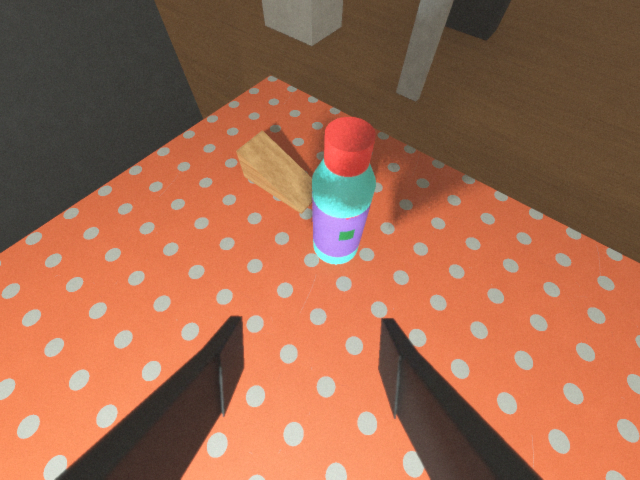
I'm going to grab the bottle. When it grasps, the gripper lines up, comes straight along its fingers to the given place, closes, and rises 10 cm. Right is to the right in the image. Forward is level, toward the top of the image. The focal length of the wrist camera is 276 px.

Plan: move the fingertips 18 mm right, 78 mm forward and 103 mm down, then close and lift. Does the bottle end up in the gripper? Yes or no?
No

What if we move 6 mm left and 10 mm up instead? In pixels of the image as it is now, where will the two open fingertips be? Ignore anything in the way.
(219, 337) and (368, 339)

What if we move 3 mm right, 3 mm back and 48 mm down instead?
(268, 361) and (367, 362)

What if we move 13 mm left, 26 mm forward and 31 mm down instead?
(239, 300) and (339, 301)

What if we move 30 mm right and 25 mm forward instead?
(319, 283) and (441, 284)

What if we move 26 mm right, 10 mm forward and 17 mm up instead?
(309, 306) and (458, 308)

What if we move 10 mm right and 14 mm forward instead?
(271, 307) and (400, 309)
